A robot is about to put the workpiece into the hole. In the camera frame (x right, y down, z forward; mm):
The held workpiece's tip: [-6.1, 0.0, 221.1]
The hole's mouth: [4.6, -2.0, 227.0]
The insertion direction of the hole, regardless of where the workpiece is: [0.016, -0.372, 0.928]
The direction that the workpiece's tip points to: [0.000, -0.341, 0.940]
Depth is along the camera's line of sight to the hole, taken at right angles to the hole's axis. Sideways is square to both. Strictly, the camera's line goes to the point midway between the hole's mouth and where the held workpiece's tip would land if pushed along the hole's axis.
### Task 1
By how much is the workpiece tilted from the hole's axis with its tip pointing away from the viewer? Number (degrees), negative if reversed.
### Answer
2
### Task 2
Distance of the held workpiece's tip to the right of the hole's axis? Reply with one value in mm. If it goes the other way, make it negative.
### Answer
-10.6
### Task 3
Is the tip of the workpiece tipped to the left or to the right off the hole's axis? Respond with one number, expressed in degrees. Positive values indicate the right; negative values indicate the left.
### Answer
-1
